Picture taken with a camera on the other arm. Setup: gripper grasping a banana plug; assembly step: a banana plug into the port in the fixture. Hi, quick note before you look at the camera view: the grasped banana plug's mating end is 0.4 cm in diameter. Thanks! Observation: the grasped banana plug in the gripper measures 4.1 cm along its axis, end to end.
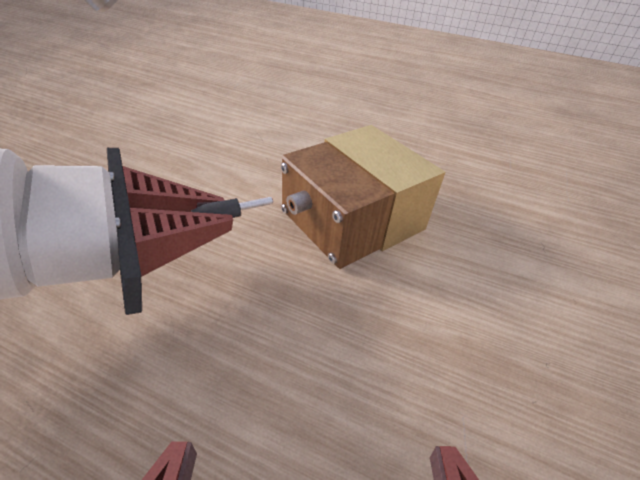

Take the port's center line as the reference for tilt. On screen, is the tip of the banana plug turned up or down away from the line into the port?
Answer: down
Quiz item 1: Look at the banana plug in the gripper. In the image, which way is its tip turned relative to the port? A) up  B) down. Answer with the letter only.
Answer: B
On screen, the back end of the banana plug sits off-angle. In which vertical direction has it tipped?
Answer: Up
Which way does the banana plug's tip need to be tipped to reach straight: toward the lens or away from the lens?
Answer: Away from the lens, by 7°.
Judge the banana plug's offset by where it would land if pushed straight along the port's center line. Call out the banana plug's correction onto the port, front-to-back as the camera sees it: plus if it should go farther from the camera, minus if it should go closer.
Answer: +7.7 mm
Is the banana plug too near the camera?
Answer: Yes
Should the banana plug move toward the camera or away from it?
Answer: away
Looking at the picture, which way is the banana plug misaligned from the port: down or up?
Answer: Up
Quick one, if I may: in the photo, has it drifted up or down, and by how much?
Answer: Up, 6.1 mm
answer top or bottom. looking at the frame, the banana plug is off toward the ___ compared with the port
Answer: top
